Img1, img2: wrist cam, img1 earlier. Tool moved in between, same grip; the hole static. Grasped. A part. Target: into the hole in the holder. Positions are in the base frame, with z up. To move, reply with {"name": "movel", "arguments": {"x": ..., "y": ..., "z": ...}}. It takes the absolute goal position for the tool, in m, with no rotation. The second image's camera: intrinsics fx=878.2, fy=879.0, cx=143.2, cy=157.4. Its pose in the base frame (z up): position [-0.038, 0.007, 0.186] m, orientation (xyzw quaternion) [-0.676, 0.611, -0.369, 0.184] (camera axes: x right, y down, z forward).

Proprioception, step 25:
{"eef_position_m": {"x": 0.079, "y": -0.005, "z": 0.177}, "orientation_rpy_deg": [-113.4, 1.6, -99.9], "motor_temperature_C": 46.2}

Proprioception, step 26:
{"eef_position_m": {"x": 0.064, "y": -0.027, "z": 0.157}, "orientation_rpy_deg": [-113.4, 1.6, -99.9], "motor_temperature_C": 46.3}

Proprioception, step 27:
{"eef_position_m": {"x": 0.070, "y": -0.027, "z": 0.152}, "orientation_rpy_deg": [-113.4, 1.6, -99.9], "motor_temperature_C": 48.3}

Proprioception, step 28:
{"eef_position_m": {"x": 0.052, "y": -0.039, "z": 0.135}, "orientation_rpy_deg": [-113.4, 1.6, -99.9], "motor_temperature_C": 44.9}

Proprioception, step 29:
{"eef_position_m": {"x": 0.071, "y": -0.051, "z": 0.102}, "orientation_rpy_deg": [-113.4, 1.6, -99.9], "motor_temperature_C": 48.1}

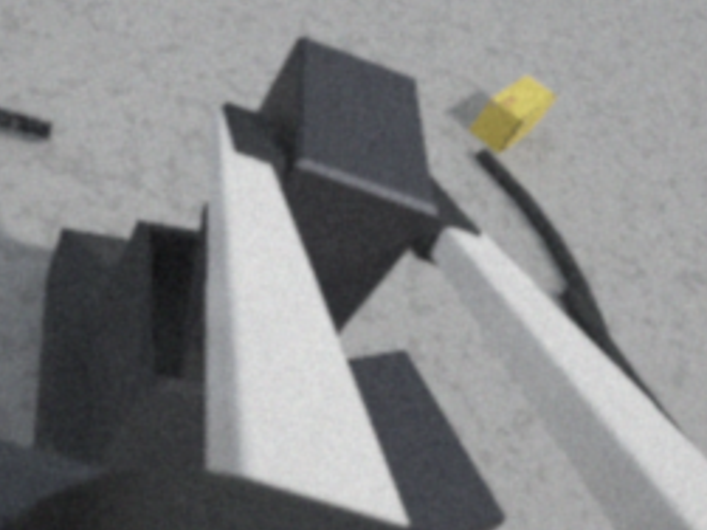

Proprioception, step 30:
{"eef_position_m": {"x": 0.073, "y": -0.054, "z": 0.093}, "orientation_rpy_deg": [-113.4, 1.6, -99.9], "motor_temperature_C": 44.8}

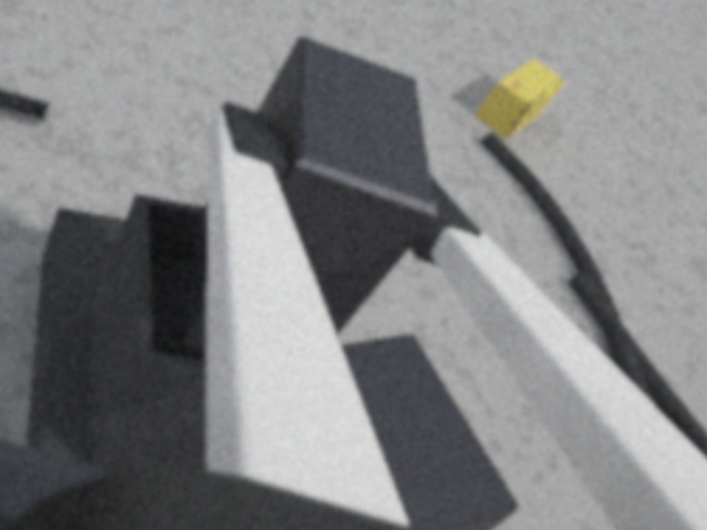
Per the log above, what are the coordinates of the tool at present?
{"x": 0.073, "y": -0.054, "z": 0.093}
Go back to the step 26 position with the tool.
{"name": "movel", "arguments": {"x": 0.064, "y": -0.027, "z": 0.157}}
